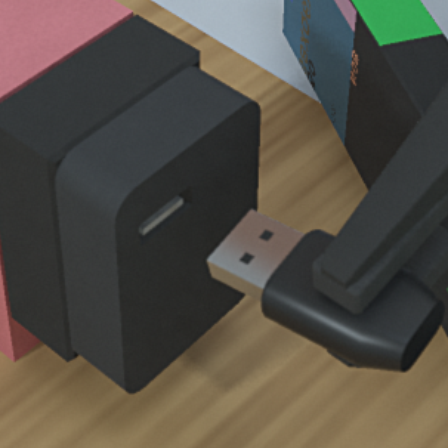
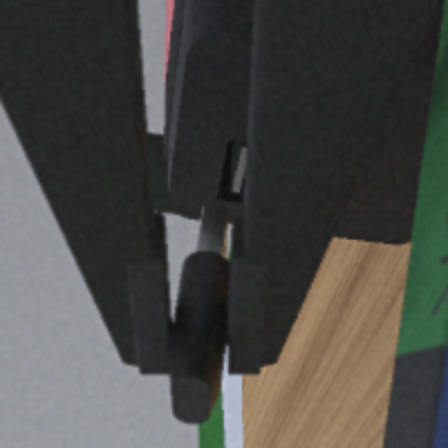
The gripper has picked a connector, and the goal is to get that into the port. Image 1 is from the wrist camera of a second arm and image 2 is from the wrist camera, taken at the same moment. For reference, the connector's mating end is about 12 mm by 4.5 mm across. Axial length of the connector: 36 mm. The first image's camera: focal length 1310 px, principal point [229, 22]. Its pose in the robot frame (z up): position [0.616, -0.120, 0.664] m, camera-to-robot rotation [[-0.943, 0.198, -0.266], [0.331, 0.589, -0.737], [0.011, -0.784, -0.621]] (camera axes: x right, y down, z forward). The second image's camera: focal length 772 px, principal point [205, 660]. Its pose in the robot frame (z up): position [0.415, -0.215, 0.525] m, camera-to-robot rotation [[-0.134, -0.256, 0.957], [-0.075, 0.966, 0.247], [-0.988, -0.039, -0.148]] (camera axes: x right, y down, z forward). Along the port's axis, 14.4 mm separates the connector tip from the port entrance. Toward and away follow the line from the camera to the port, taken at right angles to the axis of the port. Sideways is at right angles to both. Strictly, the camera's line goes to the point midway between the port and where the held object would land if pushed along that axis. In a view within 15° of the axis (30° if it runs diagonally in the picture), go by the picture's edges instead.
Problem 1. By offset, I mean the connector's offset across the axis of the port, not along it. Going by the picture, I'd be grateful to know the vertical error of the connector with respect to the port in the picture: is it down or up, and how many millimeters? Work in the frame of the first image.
Up, 2.3 mm

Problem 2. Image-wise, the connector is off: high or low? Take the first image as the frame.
High

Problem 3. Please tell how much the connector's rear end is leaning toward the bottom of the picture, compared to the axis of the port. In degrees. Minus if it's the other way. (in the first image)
-6.4

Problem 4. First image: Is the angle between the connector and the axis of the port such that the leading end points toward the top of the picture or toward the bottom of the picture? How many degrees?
Down, 6.4 degrees

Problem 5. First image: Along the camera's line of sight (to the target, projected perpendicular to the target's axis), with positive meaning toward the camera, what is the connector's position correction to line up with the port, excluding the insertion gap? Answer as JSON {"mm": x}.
{"mm": -3.2}

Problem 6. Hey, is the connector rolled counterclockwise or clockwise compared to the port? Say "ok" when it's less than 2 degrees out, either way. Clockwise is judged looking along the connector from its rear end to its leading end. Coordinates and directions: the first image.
Counterclockwise

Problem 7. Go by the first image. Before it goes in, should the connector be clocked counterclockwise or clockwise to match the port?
clockwise

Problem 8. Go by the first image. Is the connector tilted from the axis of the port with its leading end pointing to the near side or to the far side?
Far side

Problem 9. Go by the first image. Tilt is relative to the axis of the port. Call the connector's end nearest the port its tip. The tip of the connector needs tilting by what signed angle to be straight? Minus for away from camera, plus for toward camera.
+4.4°
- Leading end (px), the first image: [231, 242]
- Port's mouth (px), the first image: [166, 215]
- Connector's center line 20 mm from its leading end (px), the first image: [333, 292]
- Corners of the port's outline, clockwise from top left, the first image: [139, 225], [191, 184], [192, 205], [140, 246]
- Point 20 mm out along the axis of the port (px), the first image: [256, 276]
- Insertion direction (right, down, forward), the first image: [-0.75, -0.42, 0.51]
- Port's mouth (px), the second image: [235, 173]
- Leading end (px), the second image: [215, 234]
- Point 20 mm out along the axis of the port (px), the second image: [237, 263]
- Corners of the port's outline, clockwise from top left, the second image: [228, 140], [257, 144], [242, 203], [216, 199]
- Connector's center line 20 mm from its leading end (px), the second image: [202, 324]
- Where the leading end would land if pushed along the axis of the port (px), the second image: [215, 170]
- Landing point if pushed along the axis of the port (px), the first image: [166, 198]

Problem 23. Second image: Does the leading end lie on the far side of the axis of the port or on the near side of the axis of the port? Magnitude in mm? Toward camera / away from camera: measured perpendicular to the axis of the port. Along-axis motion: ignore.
Near side, 0.8 mm

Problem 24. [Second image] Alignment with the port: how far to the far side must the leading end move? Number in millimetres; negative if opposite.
0.8

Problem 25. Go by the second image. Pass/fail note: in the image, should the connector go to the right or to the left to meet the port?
To the right

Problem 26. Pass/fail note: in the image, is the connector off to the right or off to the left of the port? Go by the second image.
Off to the left
